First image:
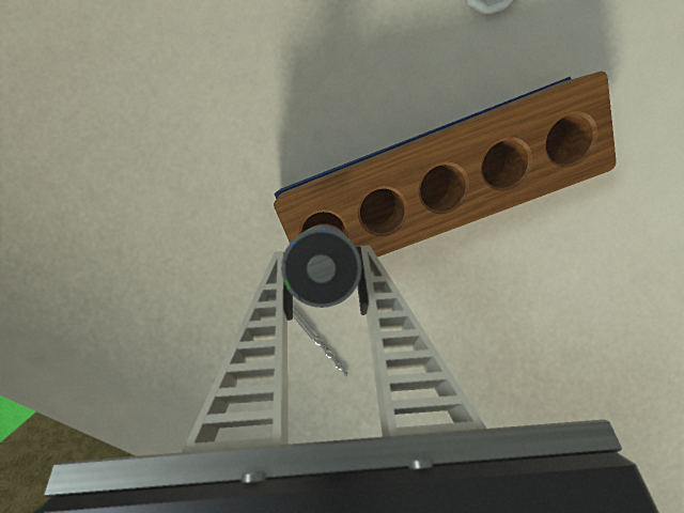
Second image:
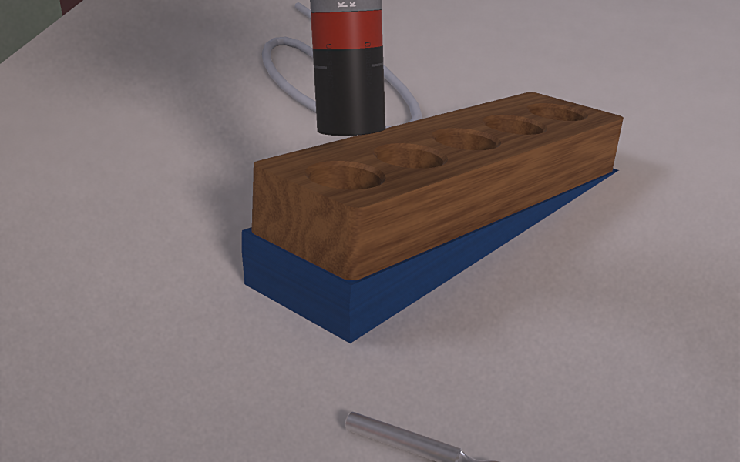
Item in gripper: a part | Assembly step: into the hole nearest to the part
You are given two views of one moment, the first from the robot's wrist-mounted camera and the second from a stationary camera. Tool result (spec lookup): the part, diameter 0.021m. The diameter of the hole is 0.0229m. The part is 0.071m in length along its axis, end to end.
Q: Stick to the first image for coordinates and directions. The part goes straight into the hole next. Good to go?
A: No. Tilt the part's back end 2° right and 11° toward the bottom of the picture, pivoting on its leading end. Shift the part 2 mm toward the top of the picture. Then push it straight in.
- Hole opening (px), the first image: (323, 234)
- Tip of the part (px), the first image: (324, 245)
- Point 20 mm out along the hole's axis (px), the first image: (324, 245)
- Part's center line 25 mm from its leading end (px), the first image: (324, 250)
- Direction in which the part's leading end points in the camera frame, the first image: [0.00, -0.12, 0.99]
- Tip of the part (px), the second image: (351, 130)
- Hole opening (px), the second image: (345, 174)
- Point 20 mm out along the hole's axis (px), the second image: (349, 113)
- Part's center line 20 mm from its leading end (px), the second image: (348, 64)
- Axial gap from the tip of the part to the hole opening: 15 mm
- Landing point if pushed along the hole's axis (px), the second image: (348, 176)
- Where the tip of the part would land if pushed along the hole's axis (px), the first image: (324, 237)
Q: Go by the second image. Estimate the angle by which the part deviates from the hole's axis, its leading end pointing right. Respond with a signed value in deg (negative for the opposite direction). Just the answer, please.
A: 7
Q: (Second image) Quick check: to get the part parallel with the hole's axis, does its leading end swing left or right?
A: Left
